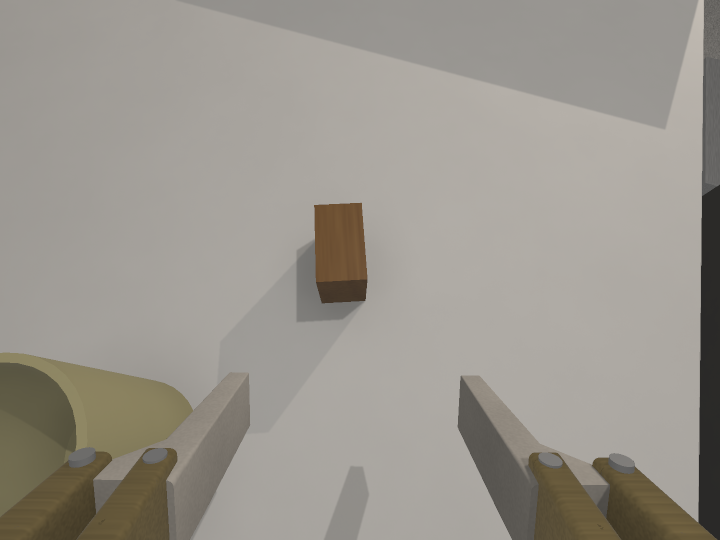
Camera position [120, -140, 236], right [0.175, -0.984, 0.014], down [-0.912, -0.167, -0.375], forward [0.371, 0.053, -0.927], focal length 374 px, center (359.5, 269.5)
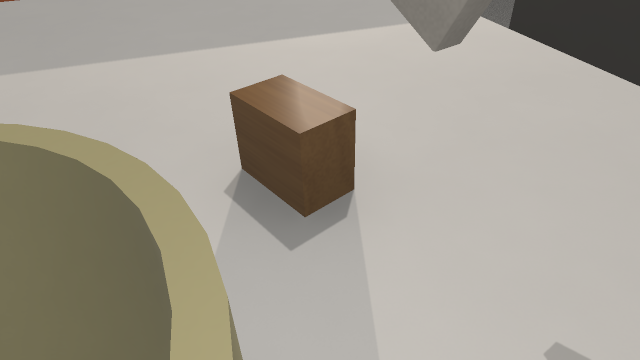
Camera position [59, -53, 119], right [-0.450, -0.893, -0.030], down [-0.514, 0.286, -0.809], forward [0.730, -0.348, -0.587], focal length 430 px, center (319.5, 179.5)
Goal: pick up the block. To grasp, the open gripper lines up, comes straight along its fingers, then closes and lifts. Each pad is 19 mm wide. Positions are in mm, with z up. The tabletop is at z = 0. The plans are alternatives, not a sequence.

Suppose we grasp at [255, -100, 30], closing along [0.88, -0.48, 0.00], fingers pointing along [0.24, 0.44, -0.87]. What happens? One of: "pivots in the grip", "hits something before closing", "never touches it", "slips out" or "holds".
slips out

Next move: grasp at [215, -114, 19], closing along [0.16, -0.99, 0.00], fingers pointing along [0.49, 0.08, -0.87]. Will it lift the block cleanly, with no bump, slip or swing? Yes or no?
Yes

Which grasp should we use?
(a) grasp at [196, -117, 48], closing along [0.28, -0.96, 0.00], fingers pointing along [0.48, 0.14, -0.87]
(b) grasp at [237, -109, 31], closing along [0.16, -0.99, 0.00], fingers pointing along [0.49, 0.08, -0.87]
(b)

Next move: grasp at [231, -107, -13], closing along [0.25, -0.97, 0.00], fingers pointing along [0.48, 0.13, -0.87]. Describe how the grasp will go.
A finger hits the table on the way in.
